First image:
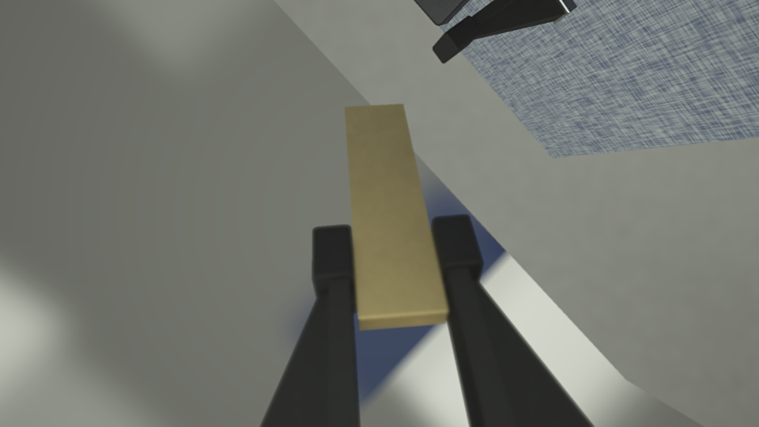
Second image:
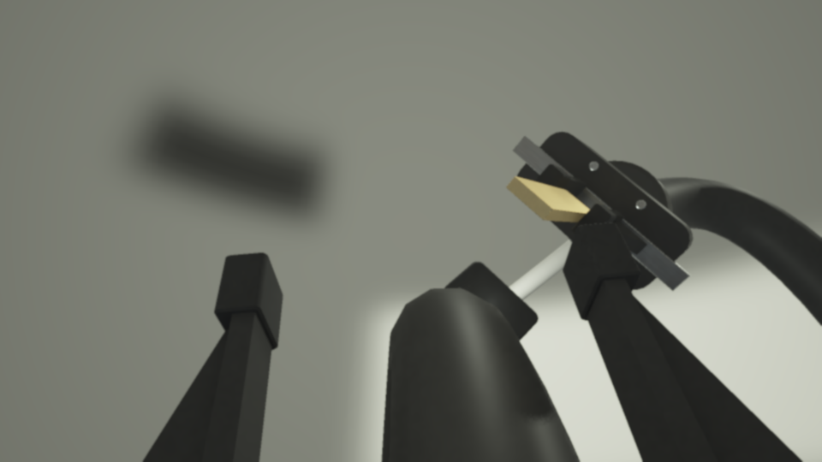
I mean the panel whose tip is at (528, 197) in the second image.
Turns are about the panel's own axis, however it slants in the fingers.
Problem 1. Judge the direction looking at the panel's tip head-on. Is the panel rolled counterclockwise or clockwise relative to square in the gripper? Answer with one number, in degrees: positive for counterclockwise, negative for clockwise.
1
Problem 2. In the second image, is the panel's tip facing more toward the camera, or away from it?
Toward
